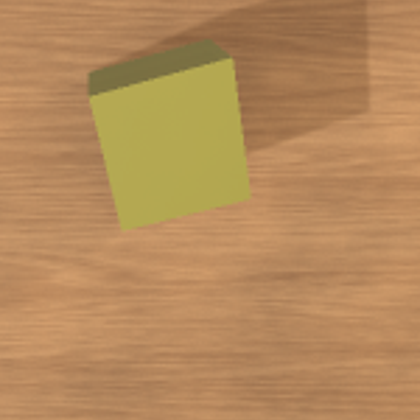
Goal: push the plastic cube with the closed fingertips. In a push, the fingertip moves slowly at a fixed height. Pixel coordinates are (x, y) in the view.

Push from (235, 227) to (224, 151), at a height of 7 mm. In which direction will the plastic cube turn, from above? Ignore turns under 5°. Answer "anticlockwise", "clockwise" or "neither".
anticlockwise
